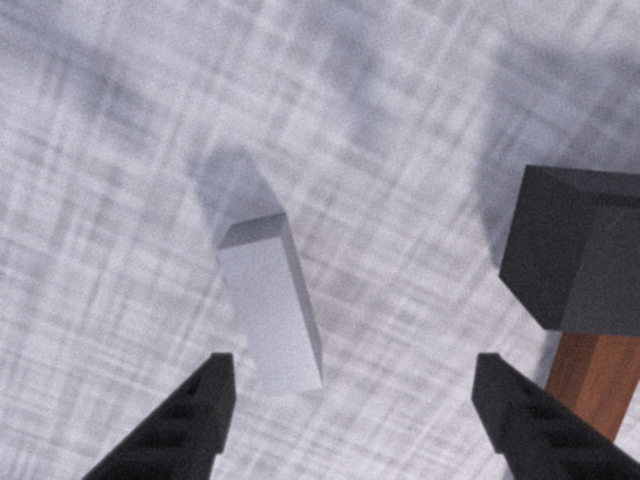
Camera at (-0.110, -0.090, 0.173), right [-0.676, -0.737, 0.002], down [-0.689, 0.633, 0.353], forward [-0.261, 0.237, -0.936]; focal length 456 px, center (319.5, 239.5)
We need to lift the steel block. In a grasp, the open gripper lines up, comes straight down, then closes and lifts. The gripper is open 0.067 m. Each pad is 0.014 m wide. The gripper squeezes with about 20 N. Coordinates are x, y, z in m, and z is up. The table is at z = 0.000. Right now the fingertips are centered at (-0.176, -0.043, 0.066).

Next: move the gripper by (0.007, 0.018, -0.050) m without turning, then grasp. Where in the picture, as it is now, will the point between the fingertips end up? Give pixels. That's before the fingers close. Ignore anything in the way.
(299, 310)

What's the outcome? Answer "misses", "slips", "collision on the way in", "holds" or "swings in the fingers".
holds
